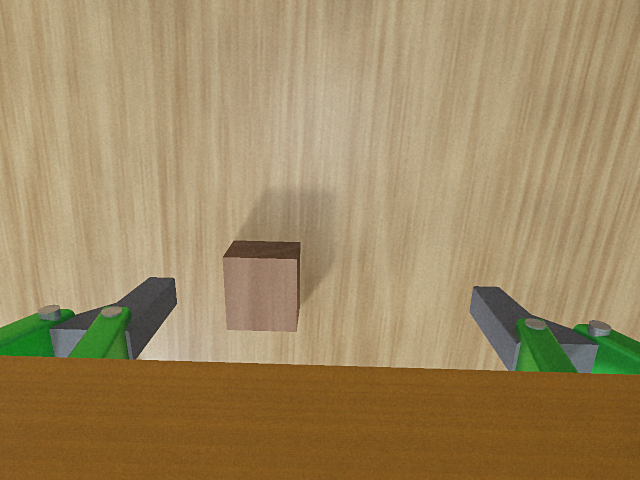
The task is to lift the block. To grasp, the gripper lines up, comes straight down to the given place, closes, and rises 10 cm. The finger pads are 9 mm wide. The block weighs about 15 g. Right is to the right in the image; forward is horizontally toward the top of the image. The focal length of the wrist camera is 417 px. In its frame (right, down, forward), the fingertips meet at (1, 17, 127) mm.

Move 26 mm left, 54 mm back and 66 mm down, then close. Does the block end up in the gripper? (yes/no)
no

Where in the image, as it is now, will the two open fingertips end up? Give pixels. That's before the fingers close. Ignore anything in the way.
(182, 331) and (363, 336)

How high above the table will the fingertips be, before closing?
7 mm
